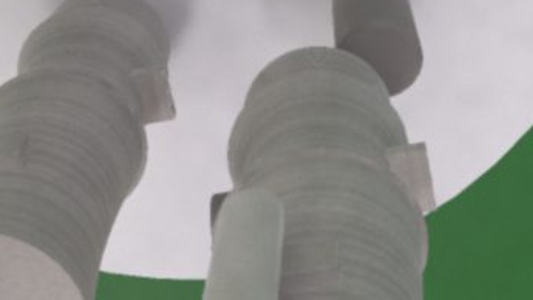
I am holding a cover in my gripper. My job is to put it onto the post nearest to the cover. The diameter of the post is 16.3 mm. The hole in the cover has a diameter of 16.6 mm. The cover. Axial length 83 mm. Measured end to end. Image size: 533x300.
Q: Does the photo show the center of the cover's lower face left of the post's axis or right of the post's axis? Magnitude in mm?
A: Left, 12.2 mm

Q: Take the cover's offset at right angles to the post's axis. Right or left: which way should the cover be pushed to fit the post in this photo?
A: It should be pushed to the right.

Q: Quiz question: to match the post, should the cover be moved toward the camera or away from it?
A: Toward it

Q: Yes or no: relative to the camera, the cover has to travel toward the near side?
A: Yes

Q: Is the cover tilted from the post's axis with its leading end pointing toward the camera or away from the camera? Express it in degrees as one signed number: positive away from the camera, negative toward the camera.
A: 4

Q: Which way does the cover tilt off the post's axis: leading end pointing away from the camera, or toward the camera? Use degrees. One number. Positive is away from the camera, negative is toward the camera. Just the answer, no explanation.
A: 4

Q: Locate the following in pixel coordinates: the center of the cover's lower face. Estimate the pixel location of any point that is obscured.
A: (317, 115)

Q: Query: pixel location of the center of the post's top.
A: (379, 62)

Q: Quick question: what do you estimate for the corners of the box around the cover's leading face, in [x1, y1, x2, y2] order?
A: [243, 45, 391, 182]

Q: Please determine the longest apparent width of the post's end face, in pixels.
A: 76 px

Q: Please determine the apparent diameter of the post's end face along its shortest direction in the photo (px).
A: 68 px

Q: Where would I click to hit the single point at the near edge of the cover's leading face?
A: (310, 45)

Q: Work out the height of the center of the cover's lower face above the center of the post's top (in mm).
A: 5.2 mm

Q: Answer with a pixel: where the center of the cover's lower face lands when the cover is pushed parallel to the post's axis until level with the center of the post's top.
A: (317, 101)
